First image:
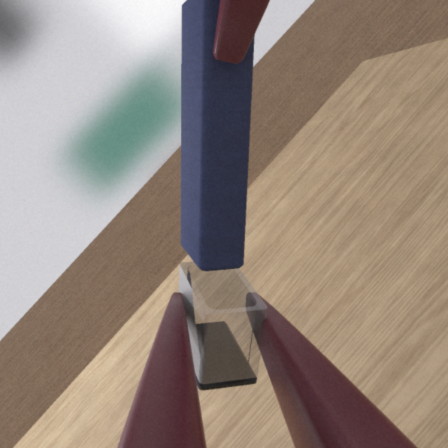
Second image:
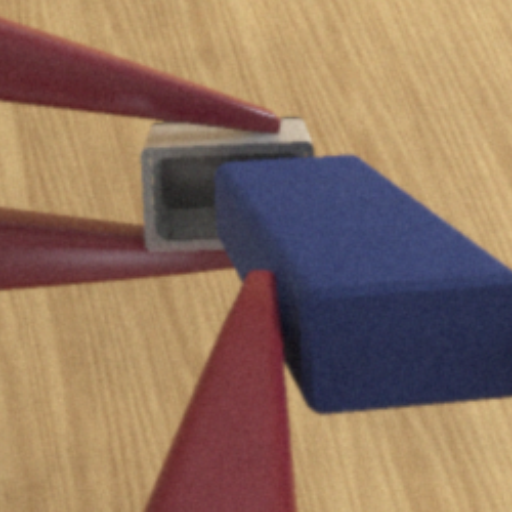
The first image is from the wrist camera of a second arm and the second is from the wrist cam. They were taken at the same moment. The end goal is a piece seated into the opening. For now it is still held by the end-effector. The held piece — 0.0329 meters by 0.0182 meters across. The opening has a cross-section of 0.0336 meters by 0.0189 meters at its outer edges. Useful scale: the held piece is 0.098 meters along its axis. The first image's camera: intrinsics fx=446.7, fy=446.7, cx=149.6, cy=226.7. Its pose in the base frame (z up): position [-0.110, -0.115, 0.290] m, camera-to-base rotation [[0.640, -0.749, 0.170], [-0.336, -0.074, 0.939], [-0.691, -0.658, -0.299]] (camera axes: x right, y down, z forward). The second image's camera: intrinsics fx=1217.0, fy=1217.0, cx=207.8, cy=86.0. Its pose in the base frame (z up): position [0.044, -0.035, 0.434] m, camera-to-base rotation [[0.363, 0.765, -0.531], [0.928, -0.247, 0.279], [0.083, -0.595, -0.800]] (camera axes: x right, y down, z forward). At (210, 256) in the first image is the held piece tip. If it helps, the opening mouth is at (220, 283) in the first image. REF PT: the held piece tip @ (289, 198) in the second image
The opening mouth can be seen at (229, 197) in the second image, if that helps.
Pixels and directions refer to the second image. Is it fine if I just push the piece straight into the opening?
Not yet. Swing the piece's back end 7.6° left, pivoting on its tip. Shift the piece 13.2 mm left and 0.9 mm down in the image. Then push it straight in.
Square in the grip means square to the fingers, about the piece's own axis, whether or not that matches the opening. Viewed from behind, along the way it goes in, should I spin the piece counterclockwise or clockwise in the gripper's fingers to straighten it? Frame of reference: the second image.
clockwise
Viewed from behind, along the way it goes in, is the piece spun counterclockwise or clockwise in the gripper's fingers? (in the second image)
counterclockwise
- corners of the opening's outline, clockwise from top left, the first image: (185, 264), (228, 261), (260, 305), (209, 310)
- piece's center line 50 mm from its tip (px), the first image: (213, 132)
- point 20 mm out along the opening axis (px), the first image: (224, 237)
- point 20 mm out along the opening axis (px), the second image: (229, 218)
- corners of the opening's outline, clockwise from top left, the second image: (151, 158), (303, 152), (306, 235), (155, 241)
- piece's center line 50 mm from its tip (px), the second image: (341, 257)
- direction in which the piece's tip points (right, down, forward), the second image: [-0.12, -0.12, 0.99]
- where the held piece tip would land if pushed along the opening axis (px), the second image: (288, 193)
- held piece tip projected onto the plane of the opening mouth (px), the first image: (209, 267)
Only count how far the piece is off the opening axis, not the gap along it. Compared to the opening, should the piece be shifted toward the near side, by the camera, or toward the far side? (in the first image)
Toward the near side, 12.3 mm.
